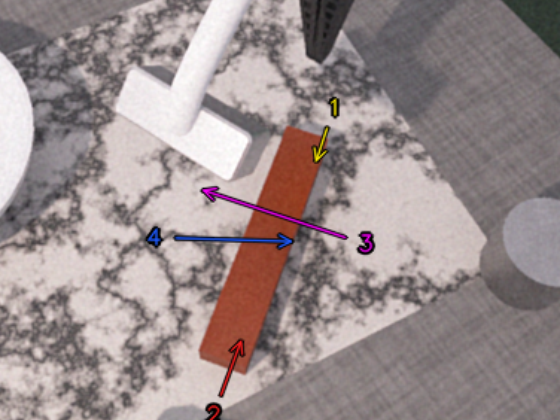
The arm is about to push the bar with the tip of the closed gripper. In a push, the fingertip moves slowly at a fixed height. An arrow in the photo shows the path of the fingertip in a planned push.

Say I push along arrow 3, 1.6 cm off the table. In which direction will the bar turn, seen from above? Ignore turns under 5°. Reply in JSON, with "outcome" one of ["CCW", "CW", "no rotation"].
{"outcome": "CCW"}
